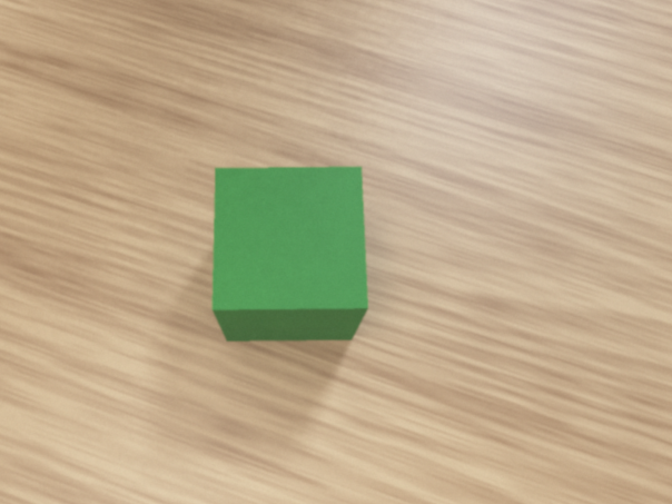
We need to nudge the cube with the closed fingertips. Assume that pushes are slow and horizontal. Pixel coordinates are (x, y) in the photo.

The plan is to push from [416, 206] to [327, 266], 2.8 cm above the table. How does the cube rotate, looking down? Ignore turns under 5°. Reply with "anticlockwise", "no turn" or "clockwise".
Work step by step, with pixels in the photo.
In the photo, it goes mostly left.
The center of mass is at [288, 260]. Projected to the push's height, it's at [289, 252].
The push's line passes below the center of mass.
Pushing left, below the center of mass, turns it clockwise.
Answer: clockwise
